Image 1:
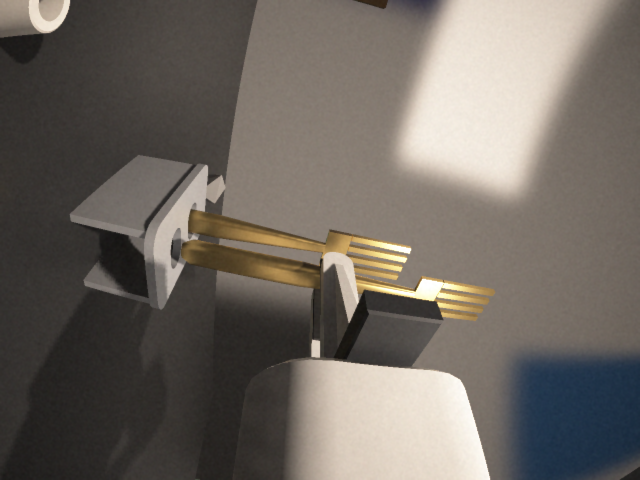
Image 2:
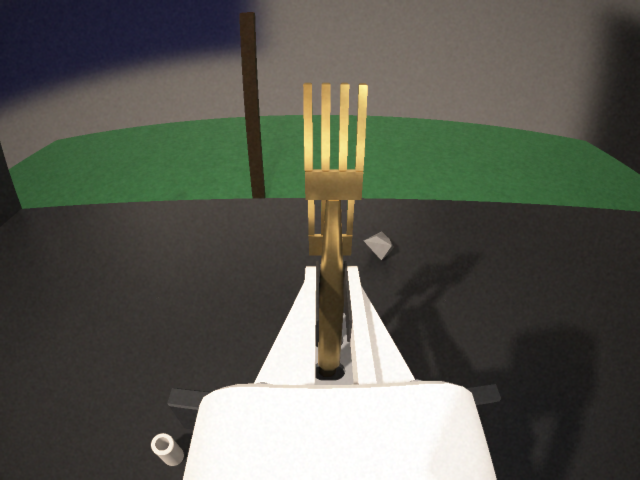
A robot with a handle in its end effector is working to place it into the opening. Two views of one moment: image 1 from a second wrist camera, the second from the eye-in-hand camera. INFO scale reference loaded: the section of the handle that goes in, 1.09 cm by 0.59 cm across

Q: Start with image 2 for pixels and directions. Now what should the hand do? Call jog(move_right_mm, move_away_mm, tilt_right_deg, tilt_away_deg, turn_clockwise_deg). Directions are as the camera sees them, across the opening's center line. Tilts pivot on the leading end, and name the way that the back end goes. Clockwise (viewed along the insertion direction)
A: jog(0.0, 0.0, 0, 0, 0)
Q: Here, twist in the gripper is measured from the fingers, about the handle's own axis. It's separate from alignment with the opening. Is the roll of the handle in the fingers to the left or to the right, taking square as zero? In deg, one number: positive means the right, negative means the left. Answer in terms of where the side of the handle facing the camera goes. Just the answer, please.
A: 0
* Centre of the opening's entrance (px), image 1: (176, 248)
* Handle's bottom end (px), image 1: (182, 250)
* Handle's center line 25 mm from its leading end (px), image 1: (244, 263)
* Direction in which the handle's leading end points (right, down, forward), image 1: [-0.97, -0.20, -0.13]
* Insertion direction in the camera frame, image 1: [-0.97, -0.20, -0.13]
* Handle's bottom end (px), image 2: (328, 367)
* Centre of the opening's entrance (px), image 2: (328, 370)
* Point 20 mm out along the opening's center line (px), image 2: (329, 347)
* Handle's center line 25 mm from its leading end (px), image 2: (329, 336)
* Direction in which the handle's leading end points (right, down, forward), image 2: [0.00, 0.83, 0.55]
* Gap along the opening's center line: 2.8 mm
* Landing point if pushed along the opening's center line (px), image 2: (328, 370)
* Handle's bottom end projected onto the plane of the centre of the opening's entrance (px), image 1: (176, 248)
